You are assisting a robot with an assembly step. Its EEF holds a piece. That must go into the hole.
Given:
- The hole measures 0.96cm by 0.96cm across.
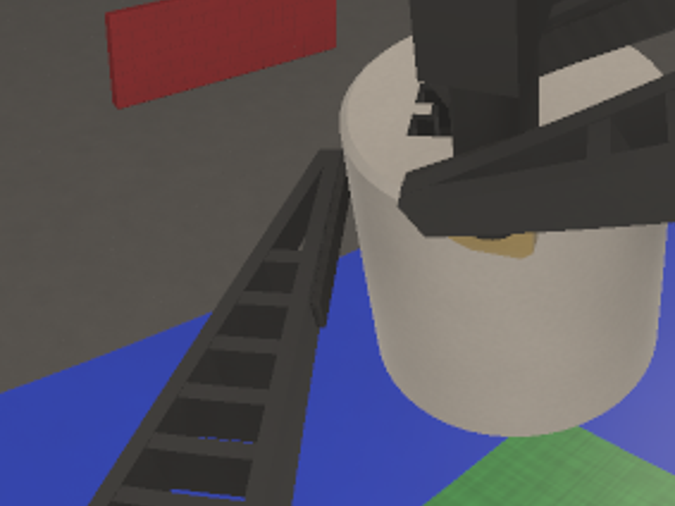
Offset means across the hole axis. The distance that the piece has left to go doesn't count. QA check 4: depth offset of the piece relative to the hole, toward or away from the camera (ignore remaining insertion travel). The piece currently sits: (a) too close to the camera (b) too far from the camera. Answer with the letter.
a

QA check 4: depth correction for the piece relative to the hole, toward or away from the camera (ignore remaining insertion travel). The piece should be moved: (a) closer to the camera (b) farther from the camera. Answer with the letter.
b

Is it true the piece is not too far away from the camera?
Yes

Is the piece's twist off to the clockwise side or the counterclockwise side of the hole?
clockwise

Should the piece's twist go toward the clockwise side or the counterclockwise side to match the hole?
counterclockwise

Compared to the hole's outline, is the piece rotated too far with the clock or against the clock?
with

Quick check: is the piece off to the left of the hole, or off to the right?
It's off to the right.

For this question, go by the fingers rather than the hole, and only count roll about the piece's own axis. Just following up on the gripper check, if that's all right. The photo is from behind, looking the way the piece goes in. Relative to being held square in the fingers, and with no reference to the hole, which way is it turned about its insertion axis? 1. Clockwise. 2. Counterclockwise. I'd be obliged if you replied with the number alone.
1

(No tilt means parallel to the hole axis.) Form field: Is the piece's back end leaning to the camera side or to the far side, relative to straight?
The back end leans 4° to the camera side.

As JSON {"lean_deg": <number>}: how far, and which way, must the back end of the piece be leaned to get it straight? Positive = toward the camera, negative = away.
{"lean_deg": -4}

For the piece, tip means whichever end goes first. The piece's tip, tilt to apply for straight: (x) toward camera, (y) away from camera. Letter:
x
